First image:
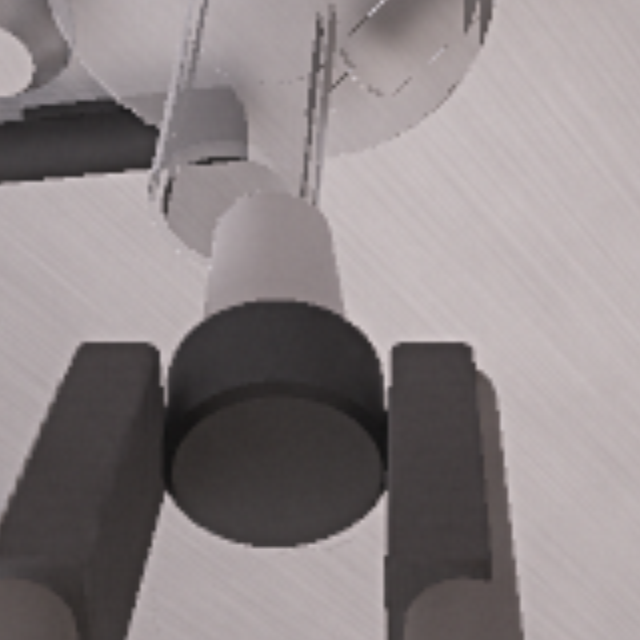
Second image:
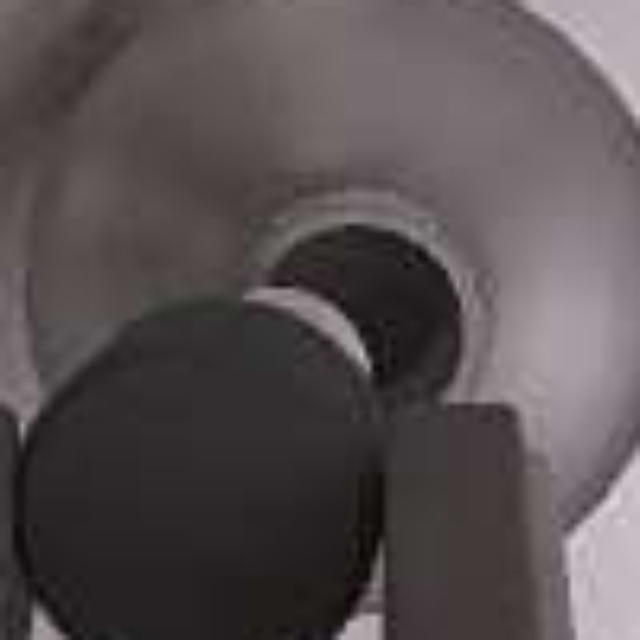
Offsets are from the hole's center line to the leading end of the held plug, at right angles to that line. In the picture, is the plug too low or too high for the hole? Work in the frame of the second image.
It's too low in the picture.
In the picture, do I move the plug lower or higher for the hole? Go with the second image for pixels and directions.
Move it higher in the picture.
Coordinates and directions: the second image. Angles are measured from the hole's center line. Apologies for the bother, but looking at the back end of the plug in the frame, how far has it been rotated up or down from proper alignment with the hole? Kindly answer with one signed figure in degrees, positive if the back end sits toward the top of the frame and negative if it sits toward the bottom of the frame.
-7°
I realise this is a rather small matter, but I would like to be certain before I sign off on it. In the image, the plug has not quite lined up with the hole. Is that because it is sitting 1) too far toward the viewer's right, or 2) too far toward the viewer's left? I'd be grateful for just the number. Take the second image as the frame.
2
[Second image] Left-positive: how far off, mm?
5.5 mm
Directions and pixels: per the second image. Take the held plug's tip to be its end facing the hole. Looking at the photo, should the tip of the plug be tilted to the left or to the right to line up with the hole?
To the left.
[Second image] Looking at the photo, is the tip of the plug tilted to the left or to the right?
To the right.
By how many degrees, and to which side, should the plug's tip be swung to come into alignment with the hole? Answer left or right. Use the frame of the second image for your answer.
6 degrees, left
